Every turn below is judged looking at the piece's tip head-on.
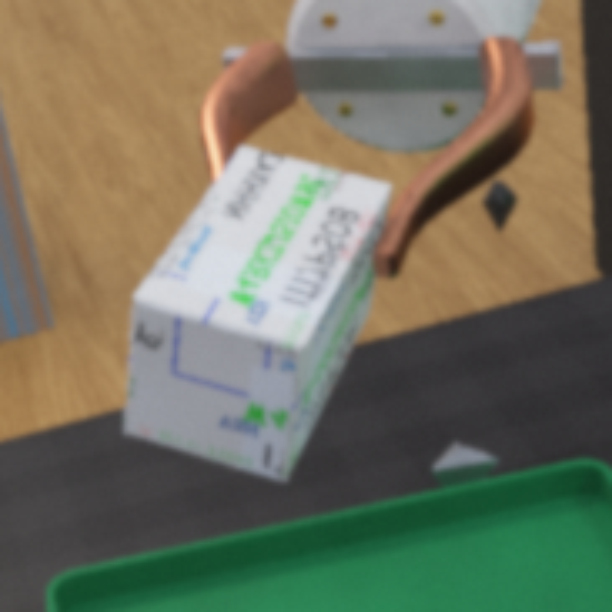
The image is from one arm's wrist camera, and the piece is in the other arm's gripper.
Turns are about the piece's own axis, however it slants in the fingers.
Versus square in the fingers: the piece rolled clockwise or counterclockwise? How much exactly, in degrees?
Clockwise, 16 degrees
